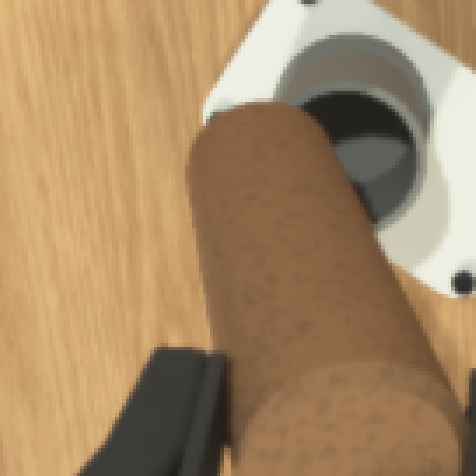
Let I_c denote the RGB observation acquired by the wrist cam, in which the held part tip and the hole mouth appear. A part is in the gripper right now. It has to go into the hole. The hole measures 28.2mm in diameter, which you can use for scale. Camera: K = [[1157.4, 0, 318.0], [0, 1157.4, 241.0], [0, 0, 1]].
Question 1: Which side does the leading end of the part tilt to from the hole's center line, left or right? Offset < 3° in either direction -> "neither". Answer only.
Left
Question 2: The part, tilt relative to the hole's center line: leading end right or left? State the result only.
Left
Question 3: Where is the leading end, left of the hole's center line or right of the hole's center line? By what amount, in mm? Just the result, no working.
16 mm left
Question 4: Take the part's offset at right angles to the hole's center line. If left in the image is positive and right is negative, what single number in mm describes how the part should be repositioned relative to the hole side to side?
-16 mm
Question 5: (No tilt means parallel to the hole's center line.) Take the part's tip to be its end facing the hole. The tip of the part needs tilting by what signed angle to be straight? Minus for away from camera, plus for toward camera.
-3°
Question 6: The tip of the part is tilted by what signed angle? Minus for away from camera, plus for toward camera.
+3°
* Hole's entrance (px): (345, 161)
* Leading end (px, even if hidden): (260, 168)
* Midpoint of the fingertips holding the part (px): (346, 405)
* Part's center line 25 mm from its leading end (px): (277, 223)
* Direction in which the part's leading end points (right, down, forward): [-0.16, -0.42, 0.89]
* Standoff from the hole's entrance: 11 mm
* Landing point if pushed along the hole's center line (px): (265, 151)
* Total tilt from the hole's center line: 13°
